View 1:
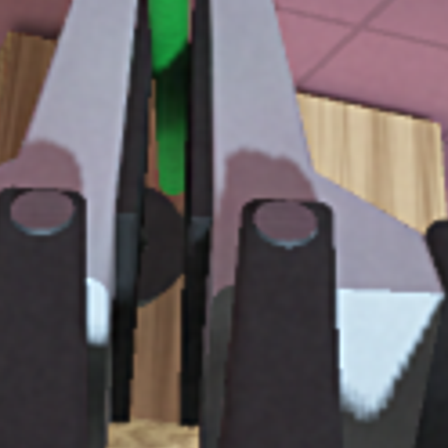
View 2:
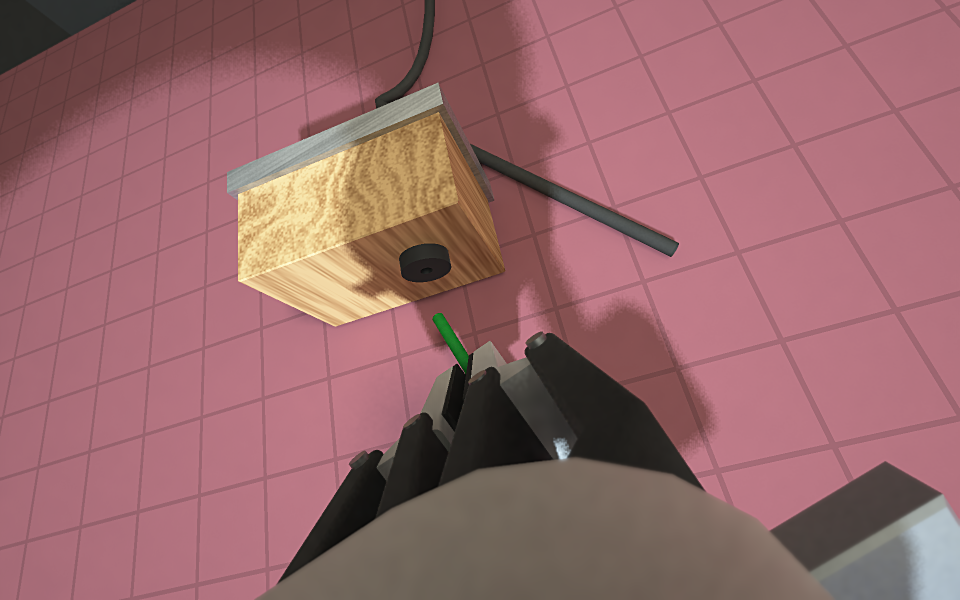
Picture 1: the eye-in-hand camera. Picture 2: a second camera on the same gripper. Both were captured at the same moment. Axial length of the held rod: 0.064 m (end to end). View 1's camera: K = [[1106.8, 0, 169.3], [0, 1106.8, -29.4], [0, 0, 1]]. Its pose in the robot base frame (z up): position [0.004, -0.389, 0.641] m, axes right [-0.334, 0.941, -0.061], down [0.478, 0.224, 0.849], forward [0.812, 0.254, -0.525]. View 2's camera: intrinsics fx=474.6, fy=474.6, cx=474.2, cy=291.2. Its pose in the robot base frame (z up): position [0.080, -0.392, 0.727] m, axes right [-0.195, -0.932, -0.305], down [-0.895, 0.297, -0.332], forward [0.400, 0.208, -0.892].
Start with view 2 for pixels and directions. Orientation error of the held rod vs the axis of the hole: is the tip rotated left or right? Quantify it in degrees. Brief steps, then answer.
Tip at [436, 315]
10 mm back along its center line: [451, 339]
If it were straight, that would be at [441, 343]
The difference has a component of 10.0 px right
At about 3.07 px/mm, that's 10.0 / 3.07 = 3.3 mm
Its tail end leans asin(3.3 / 10) = 19° that way, so its tip points left
Answer: 19 degrees left
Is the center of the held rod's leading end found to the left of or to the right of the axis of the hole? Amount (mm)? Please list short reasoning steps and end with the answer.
Tip at [436, 315], hole at [426, 270]
Gap along the axis ≈ 15.6 mm
Pushed straight in, it lands at [429, 274]
Its miss has a component of 2.3 px right
Scale that way ≈ 2.91 px/mm
Offset = 2.3 / 2.91 = 0.8 mm
Answer: 0.8 mm right
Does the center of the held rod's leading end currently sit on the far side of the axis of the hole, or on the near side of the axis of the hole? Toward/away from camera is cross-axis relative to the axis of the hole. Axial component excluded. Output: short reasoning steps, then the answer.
View 2: tip at [436, 315], hole at [426, 270]
View 1: tip at [173, 181], hole at [133, 239]
Let g be the gap along the axis, d the offset away from view 2's camera, and s the offset to the right in view 2
s ≈ 0.8 mm
In view 2 it looks 15.5 mm out along the axis: 0.89 g + 0.46 d = 15.5
In view 1 it looks 9.0 mm out along the axis: 0.41 g + 0.84 d - 0.35 s = 9.0
Solving: g = 15.7 mm, d = 3.4 mm
Answer: far side
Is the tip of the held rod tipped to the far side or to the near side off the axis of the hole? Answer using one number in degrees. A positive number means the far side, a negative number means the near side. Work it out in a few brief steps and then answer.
Tip at [436, 315]
10 mm back along its center line: [451, 339]
If it were straight, that would be at [441, 343]
The difference has a component of 1.1 px to the near side
At about 0.97 px/mm, that's 1.1 / 0.97 = 1.1 mm
Its tail end leans asin(1.1 / 10) = 6° that way, so its tip points to the far side
Answer: 6
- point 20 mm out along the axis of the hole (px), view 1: [180, 196]
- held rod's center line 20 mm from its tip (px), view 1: [171, 121]
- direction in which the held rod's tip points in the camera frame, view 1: [0.01, 0.52, 0.85]
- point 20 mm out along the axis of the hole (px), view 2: [436, 324]
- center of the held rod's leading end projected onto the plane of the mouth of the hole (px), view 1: [137, 216]
